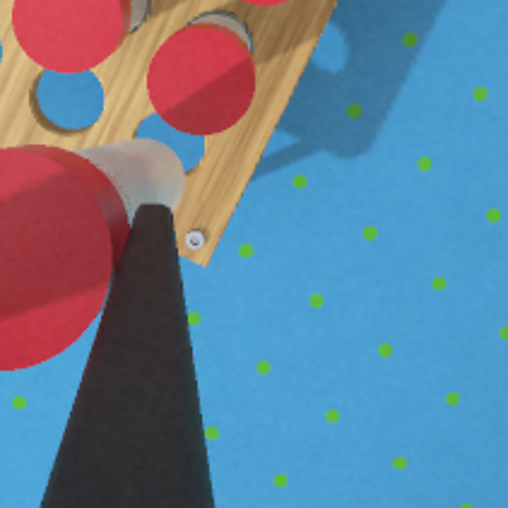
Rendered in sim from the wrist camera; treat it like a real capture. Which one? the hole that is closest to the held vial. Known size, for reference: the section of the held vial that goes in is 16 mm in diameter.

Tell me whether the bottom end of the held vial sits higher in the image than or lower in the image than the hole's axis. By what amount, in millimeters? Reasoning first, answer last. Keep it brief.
Tip at [142, 181], hole at [168, 145]
Gap along the axis ≈ 45.3 mm
Pushed straight in, it lands at [167, 130]
Its miss has a component of 15.7 px toward the top of the picture
Scale that way ≈ 4.18 px/mm
Offset = 15.7 / 4.18 = 3.8 mm
Answer: higher, 3.8 mm

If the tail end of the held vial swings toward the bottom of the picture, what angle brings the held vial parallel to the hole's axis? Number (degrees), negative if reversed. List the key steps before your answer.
Tip at [142, 181]
50 mm back along its center line: [92, 209]
If it were straight, that would be at [93, 280]
The difference has a component of 68.8 px toward the top of the picture
At about 7.28 px/mm, that's 68.8 / 7.28 = 9.5 mm
Its tail end leans asin(9.5 / 50) = 11° that way, so its tip points toward the bottom of the picture
Answer: +11

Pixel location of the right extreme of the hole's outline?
[205, 145]

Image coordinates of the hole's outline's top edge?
[168, 110]

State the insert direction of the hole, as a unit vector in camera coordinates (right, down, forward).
[-0.03, -0.14, 0.99]

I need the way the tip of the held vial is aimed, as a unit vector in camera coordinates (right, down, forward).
[-0.03, 0.05, 1.00]

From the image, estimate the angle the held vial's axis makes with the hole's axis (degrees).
11°
